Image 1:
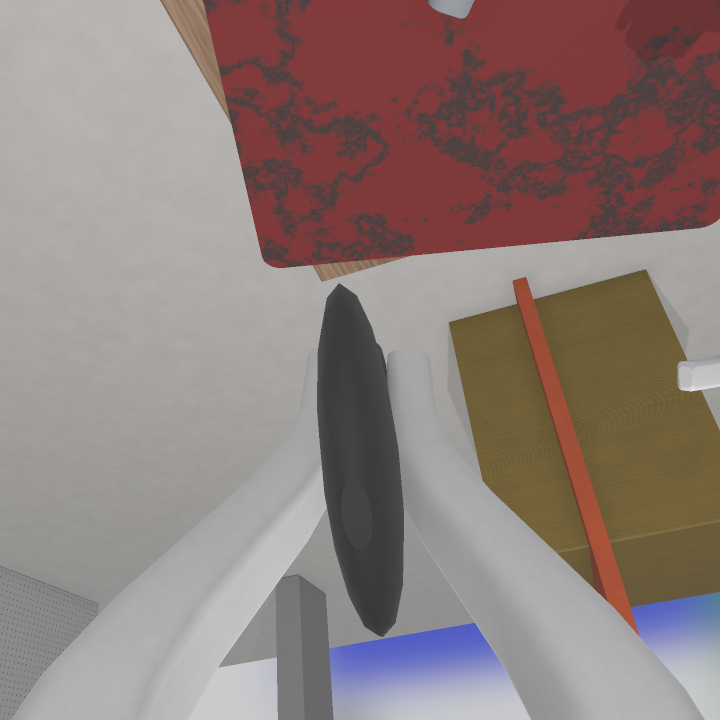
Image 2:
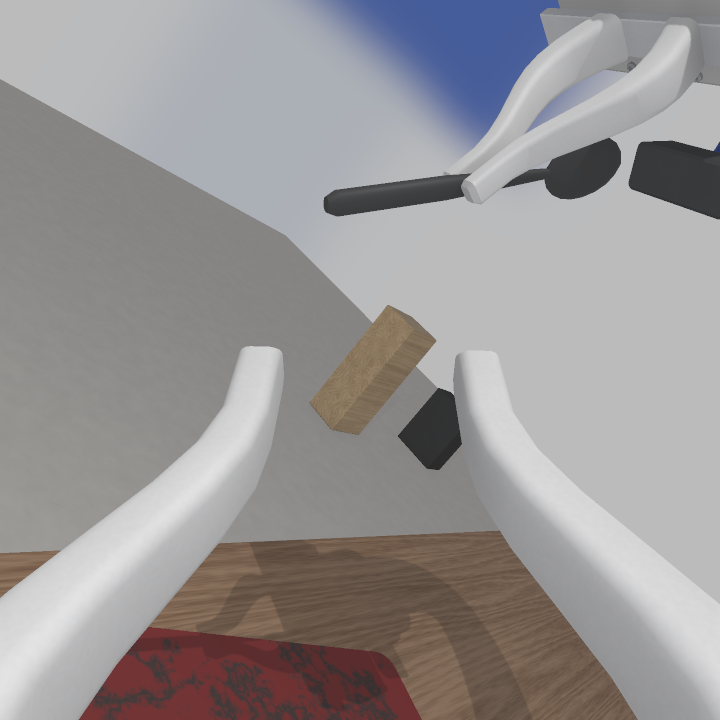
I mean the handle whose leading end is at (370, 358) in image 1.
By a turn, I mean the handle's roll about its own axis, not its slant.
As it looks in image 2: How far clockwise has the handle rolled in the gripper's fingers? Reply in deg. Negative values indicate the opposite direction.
8.7
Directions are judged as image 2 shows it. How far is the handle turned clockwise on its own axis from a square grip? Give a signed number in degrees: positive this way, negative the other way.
8.7
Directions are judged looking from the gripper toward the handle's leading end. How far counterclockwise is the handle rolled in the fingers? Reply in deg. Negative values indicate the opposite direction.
8.7
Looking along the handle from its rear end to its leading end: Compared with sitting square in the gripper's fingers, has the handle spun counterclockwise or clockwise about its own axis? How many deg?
8.7 degrees counterclockwise
